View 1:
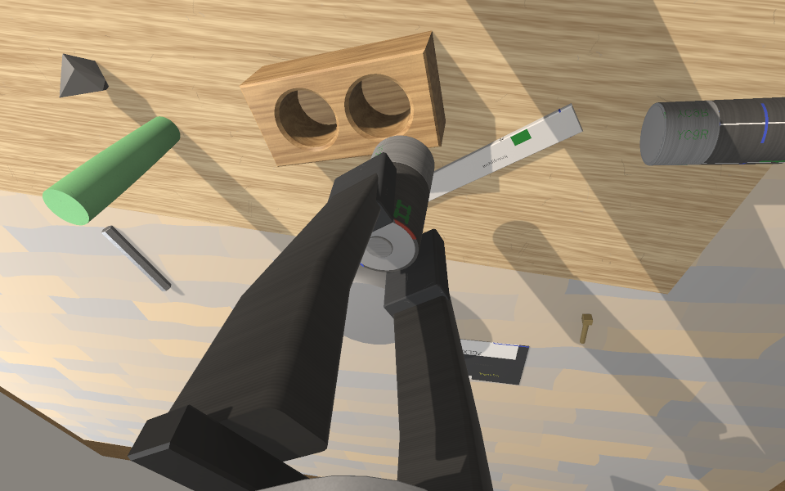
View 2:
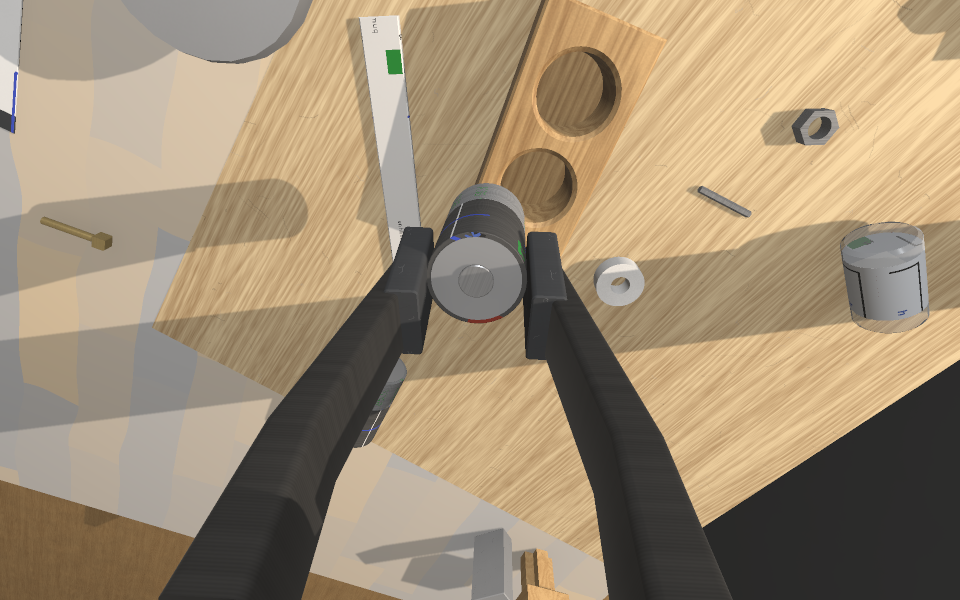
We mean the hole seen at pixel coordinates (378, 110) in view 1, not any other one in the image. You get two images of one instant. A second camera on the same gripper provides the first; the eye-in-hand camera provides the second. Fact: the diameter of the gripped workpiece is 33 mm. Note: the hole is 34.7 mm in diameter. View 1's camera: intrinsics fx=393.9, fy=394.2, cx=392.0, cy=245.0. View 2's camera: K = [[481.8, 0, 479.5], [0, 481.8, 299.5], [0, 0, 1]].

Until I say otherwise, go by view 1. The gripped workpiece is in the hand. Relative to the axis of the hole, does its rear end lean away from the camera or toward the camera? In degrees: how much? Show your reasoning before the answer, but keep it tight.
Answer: Tip at (403, 163)
50 mm back along its center line: (384, 228)
If it were straight, that would be at (384, 224)
The difference has a component of 3.0 px away from the camera
At about 1.76 px/mm, that's 3.0 / 1.76 = 1.7 mm
Its rear end leans asin(1.7 / 50) = 2° that way, so its tip points toward the camera
So: away, 2 degrees

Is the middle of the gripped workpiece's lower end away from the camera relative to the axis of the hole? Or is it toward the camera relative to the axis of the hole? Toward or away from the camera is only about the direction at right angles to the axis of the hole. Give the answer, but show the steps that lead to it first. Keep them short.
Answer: View 1: tip at (403, 163), hole at (378, 110)
View 2: tip at (486, 220), hole at (536, 189)
Let g be the gap along the axis, d the offset away from view 1's camera, and s the offset to the right in view 1
s ≈ 22.2 mm
In view 1 it looks 17.7 mm out along the axis: 0.45 g + 0.89 d - 0.1 s = 17.7
In view 2 it looks 7.4 mm out along the axis: 0.28 g - 0.89 d + 0.35 s = 7.4
Solving: g = 26.8 mm, d = 8.8 mm
So: away
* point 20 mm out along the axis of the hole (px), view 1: (370, 126)
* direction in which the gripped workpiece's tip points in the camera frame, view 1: [0.18, -0.70, 0.70]
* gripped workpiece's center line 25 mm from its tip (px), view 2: (483, 240)
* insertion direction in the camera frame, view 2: [0.04, -0.48, 0.87]
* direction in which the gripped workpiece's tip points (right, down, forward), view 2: [0.07, -0.46, 0.88]
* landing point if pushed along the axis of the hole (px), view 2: (488, 202)
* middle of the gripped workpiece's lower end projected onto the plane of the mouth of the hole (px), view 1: (410, 139)

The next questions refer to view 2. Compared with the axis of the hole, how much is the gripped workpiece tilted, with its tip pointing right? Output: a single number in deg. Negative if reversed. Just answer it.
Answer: 2

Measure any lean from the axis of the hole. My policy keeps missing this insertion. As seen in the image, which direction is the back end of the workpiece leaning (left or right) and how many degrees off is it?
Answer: Left, 2 degrees
